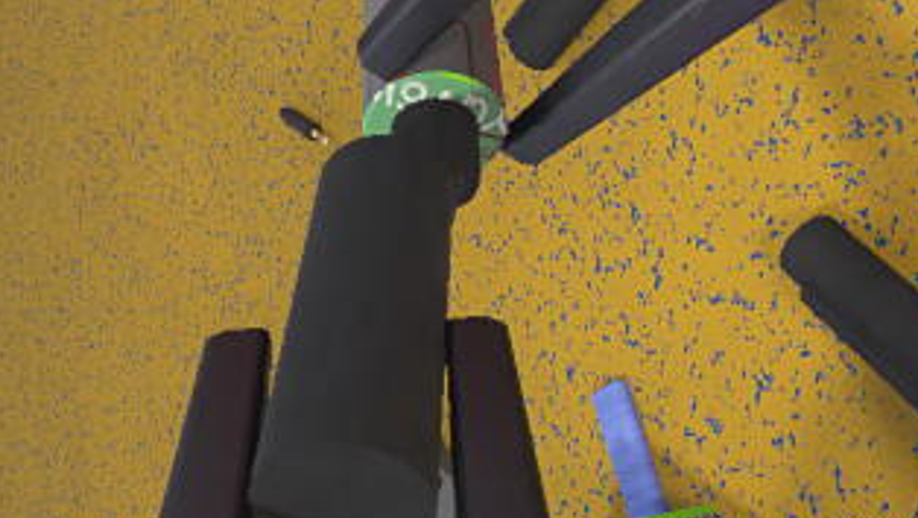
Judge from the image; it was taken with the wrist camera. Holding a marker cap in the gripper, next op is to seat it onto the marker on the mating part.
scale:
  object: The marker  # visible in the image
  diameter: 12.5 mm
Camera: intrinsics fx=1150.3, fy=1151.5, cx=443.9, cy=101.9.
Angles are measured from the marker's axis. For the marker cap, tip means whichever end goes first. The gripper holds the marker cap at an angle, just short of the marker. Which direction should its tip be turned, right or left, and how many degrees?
Left, 5 degrees
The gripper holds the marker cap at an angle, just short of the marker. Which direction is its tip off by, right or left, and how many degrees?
Right, 5 degrees
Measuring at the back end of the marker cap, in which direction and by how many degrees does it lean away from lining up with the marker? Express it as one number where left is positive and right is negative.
+5°
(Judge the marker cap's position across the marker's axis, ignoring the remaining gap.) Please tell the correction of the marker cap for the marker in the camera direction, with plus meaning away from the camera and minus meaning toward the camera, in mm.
+6.7 mm
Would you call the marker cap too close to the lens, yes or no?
Yes
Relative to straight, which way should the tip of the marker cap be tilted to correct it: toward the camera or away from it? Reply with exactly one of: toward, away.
toward
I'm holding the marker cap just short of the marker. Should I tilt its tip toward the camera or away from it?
Toward the camera.
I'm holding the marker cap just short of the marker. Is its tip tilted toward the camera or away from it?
Away from the camera.
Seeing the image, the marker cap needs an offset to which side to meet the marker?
The right
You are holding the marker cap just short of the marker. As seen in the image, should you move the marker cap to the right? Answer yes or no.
Yes
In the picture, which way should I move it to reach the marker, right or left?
right
